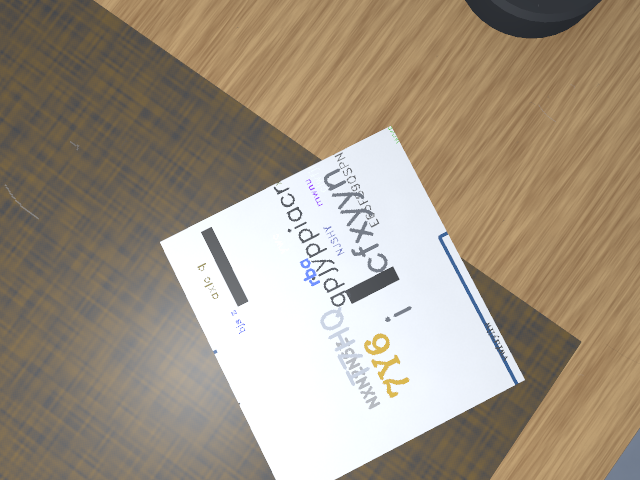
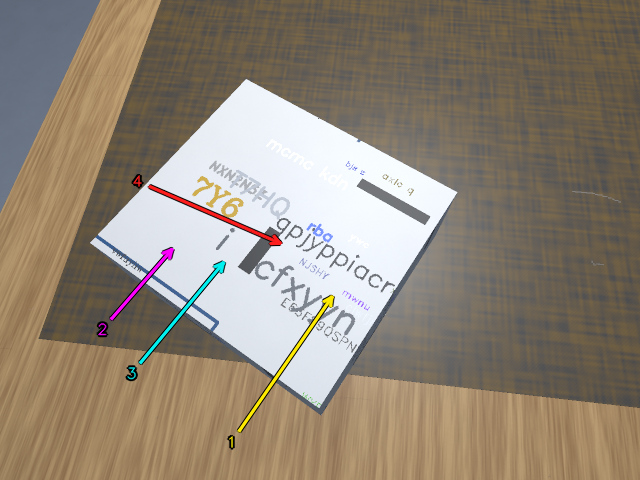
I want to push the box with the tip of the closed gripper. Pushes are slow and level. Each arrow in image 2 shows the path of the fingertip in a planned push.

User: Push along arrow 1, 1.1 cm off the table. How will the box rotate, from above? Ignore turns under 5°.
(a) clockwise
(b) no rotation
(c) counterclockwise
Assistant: c

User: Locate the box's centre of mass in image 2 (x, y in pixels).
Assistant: [281, 238]
